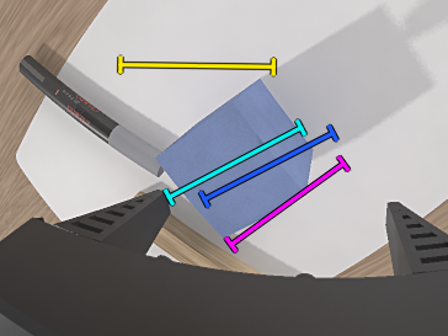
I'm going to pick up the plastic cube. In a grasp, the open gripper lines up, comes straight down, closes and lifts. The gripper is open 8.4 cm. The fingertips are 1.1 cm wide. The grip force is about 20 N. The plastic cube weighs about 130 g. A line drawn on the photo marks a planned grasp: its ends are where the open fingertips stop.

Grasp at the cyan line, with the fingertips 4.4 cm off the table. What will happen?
It's held firmly, and lifts cleanly.
